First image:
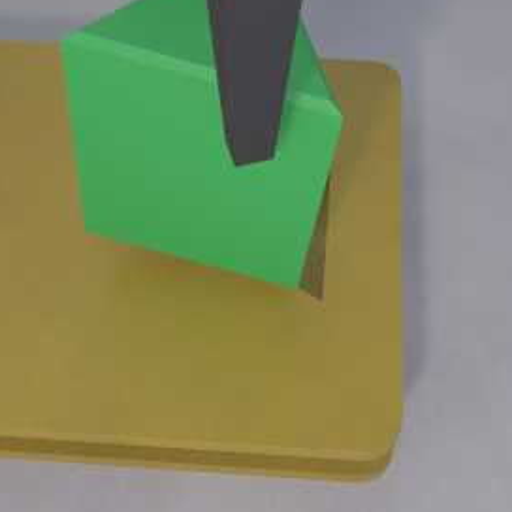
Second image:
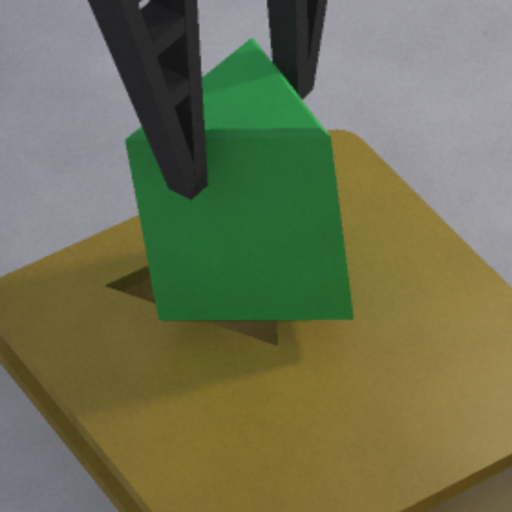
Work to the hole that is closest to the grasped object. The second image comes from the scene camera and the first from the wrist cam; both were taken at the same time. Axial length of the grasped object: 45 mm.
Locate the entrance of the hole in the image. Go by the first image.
x=268, y=209
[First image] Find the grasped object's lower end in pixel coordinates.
x=208, y=215
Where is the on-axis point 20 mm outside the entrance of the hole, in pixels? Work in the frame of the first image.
x=265, y=135
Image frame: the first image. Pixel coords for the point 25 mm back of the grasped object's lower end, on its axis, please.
x=216, y=119
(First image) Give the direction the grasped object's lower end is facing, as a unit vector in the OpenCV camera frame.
[-0.14, 0.53, 0.84]
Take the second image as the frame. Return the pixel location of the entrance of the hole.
x=217, y=279
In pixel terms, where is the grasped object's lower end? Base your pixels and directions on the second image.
x=264, y=288
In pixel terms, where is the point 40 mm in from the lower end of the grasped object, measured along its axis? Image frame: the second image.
x=238, y=119
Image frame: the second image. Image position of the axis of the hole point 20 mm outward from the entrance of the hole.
x=211, y=204
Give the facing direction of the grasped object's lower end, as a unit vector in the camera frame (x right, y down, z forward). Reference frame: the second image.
[0.09, 0.74, 0.67]
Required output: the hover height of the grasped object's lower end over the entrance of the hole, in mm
3.1 mm
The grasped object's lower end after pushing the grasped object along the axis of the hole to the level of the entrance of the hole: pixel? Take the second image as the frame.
x=265, y=300
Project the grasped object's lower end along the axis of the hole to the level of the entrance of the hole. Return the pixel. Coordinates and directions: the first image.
x=210, y=225
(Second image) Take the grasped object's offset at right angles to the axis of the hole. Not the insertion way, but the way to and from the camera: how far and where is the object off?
6.8 mm too close to the camera
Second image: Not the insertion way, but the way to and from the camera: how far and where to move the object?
6.8 mm farther from the camera
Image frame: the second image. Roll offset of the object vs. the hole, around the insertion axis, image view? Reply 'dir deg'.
ccw 21
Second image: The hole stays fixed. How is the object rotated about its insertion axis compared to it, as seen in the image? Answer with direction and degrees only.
counterclockwise 21 degrees
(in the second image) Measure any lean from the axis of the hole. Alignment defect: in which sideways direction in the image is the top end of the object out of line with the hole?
Left
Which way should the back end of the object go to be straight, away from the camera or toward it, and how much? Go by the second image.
Toward the camera, 7 degrees.
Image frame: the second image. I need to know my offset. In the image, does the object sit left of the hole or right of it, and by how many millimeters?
Right of it, 9.0 mm
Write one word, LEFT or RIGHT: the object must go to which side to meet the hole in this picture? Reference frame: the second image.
LEFT
